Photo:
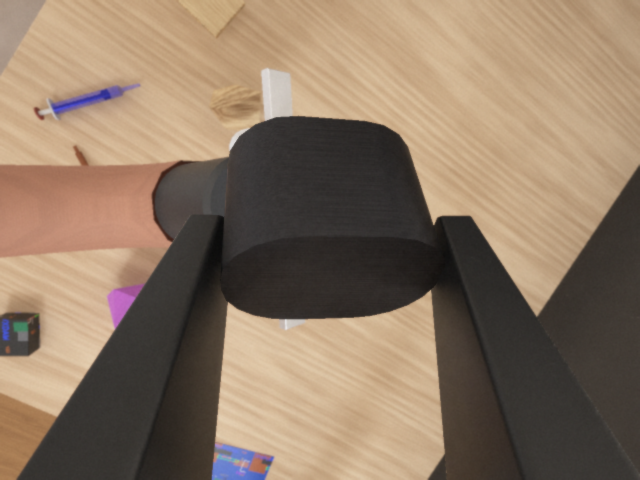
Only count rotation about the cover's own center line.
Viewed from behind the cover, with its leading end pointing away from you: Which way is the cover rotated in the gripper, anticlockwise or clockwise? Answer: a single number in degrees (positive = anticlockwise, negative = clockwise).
-10
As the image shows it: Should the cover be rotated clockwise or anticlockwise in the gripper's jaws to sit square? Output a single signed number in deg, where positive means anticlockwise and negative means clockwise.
+10
